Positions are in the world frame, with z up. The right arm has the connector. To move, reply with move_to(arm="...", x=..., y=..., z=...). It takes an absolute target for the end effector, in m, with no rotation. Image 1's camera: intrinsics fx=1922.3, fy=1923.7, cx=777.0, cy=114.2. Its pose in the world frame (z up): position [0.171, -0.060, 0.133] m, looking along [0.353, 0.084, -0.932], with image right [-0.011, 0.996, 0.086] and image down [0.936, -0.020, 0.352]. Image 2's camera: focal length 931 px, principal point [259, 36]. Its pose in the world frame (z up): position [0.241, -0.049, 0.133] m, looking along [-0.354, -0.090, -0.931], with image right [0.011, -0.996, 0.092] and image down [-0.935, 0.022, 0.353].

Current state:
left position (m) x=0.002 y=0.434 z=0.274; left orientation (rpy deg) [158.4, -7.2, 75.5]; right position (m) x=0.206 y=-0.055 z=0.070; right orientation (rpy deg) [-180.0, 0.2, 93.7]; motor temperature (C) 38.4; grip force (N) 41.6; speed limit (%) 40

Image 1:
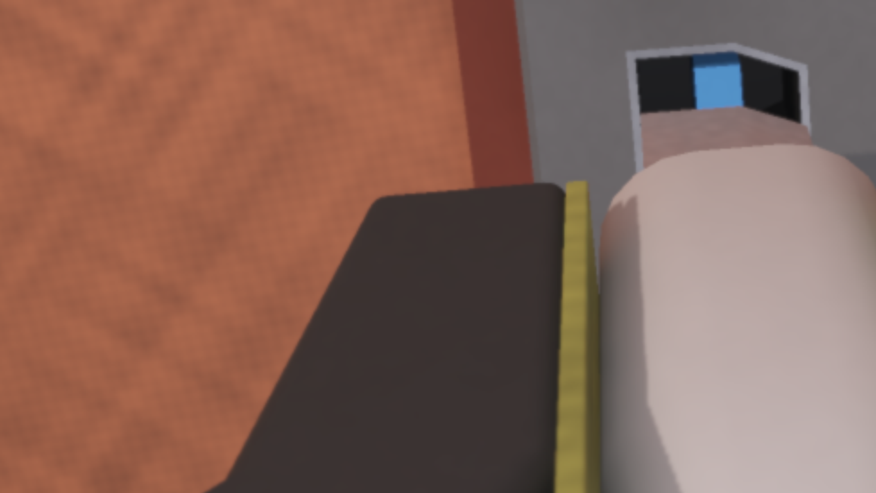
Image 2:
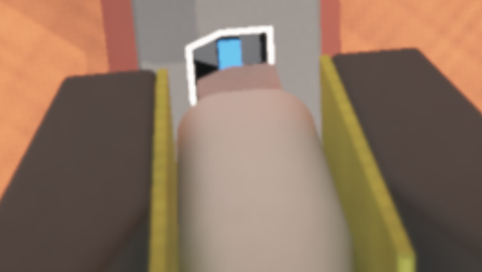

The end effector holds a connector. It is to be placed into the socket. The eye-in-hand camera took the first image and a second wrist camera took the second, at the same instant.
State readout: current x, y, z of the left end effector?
x=0.002 y=0.434 z=0.274
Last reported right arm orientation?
[-180.0, 0.2, 93.7]
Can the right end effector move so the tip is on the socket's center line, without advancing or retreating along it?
move_to(arm="right", x=0.206, y=-0.055, z=0.070)
